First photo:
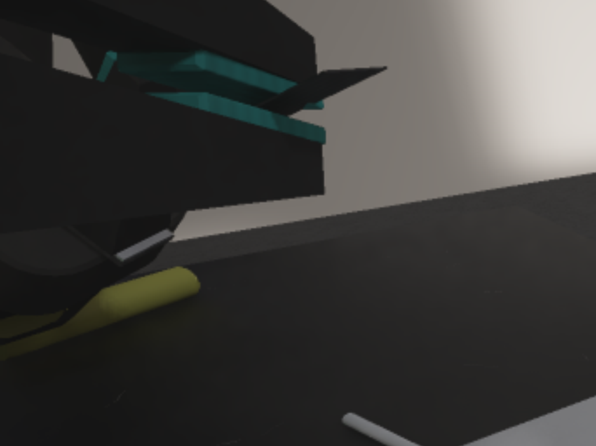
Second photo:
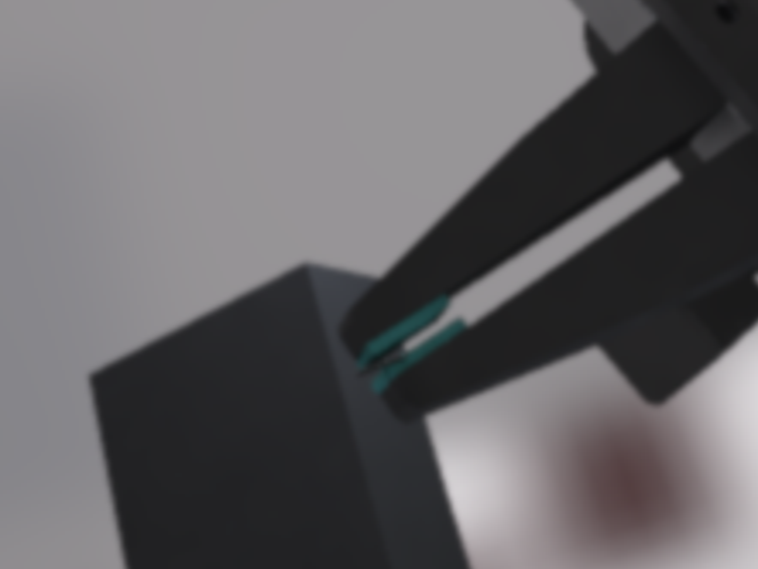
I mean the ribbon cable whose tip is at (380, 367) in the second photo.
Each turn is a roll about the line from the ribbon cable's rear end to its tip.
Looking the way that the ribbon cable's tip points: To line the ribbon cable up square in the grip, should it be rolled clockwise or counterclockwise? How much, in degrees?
clockwise, 19 degrees
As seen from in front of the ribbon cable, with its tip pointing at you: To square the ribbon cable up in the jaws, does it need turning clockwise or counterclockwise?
counterclockwise
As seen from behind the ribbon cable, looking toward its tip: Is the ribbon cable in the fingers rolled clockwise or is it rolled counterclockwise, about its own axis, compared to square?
counterclockwise
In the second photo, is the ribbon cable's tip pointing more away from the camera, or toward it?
toward
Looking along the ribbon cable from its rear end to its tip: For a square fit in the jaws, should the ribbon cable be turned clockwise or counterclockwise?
clockwise
